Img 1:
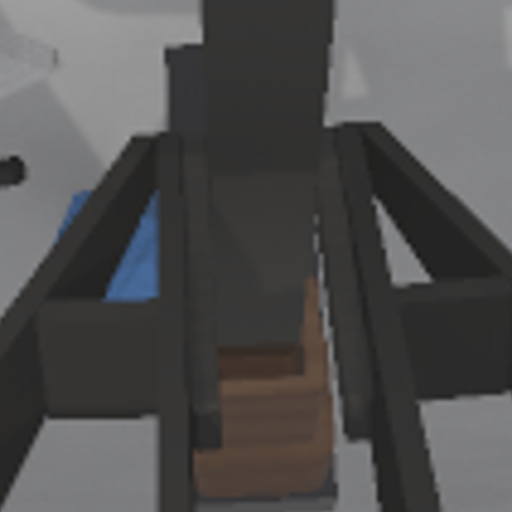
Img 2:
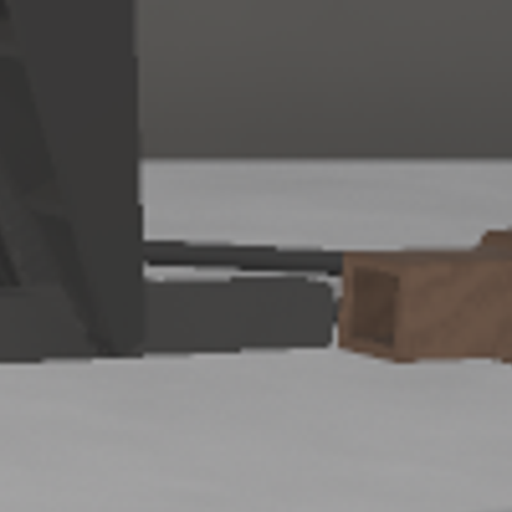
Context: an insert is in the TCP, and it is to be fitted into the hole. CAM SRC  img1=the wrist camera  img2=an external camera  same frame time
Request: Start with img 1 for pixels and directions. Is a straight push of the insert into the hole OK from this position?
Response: Yes. It's lined up and straight, so guide it straight in.
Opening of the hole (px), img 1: (258, 335)
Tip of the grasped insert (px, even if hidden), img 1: (256, 308)
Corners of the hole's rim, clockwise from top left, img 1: (212, 297), (299, 293), (305, 373), (216, 378)
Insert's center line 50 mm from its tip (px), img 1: (261, 71)
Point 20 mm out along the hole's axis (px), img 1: (260, 268)
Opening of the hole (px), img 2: (371, 306)
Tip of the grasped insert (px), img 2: (316, 310)
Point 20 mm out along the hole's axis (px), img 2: (236, 313)
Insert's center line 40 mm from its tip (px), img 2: (31, 323)
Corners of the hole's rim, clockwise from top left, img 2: (351, 267), (396, 277), (392, 347), (347, 336)
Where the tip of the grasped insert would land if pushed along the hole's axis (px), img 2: (372, 308)
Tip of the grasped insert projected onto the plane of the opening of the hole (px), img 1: (256, 334)
